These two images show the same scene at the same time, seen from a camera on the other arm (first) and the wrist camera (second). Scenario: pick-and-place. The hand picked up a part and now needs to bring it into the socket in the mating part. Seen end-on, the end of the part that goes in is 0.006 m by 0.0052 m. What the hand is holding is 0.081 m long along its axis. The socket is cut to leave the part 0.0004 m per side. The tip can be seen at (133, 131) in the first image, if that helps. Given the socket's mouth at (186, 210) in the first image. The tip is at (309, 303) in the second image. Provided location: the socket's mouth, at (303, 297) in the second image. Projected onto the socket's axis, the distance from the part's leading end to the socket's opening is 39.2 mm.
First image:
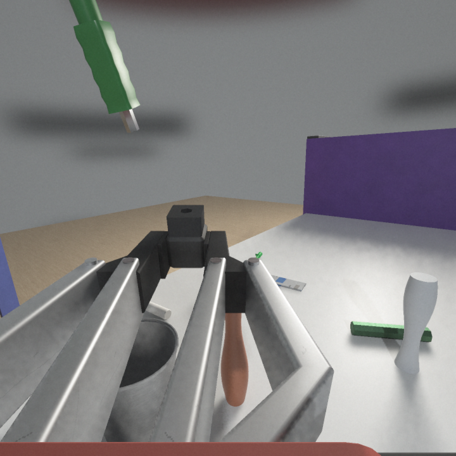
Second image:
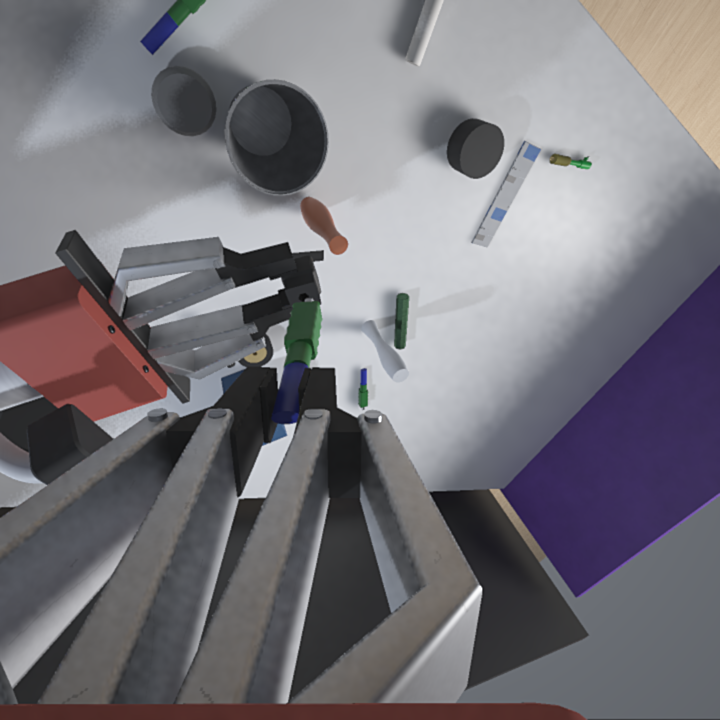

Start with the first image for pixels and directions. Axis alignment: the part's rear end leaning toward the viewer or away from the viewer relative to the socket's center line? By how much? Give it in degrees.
toward, 6 degrees
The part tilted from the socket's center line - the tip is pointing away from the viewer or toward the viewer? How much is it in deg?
away, 6 degrees
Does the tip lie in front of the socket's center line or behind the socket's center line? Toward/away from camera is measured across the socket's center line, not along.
behind
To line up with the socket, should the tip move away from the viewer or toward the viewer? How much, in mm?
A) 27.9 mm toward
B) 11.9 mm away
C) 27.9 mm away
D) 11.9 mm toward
D
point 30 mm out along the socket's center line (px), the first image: (181, 152)
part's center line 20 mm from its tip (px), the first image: (115, 84)
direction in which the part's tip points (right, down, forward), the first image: [0.19, 0.81, 0.55]
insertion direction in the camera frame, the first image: [0.00, 0.90, 0.43]
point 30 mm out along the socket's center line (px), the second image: (309, 329)
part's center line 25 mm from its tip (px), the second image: (304, 329)
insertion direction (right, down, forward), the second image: [-0.20, -0.69, 0.69]
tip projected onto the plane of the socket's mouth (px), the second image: (302, 261)
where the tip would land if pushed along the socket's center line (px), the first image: (144, 206)
